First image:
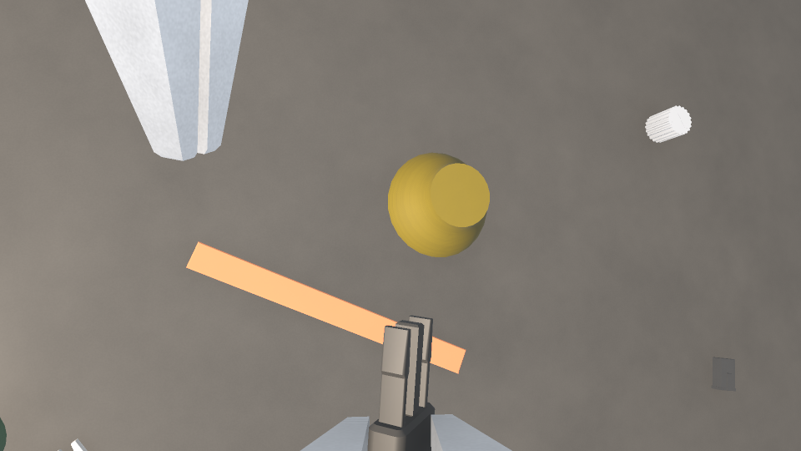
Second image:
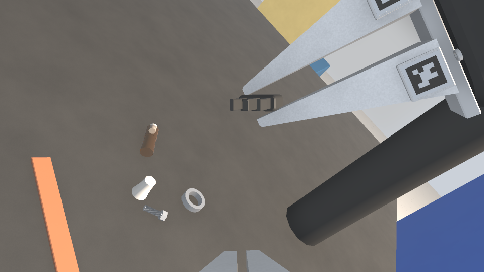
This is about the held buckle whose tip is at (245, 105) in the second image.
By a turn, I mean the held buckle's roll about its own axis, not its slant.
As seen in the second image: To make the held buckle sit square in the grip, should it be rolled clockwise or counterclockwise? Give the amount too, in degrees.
25.0° counterclockwise

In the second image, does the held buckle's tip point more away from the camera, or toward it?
Toward
